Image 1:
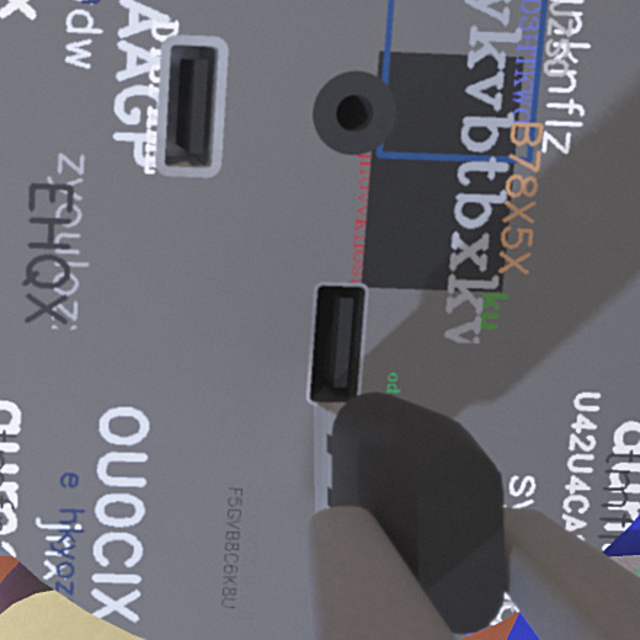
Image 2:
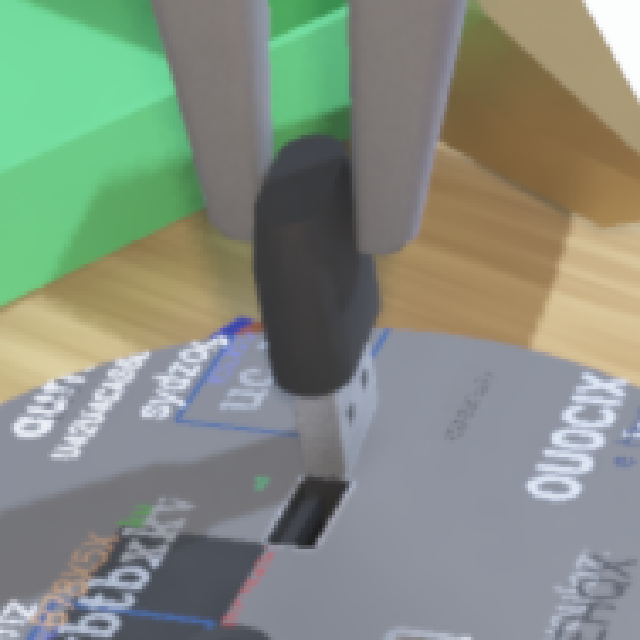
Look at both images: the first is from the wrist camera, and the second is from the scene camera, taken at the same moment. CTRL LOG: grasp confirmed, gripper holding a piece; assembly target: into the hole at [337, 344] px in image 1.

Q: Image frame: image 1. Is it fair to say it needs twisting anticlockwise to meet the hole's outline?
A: No
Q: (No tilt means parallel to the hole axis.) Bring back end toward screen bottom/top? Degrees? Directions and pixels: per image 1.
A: Toward screen bottom, 10°
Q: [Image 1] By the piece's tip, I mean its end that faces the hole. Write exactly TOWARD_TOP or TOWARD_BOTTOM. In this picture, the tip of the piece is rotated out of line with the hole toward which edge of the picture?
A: TOWARD_BOTTOM
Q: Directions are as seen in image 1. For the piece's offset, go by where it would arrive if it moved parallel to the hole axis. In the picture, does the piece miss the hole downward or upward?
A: It misses downward in the picture.
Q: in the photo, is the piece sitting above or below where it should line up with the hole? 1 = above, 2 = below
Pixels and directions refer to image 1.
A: 2
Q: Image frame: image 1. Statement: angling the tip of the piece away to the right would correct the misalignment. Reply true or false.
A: true
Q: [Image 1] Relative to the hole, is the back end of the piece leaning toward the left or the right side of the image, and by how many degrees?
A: Toward the right side, 2 degrees
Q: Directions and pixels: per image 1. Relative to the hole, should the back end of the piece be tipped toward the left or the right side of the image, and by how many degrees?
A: Toward the left side, 2 degrees
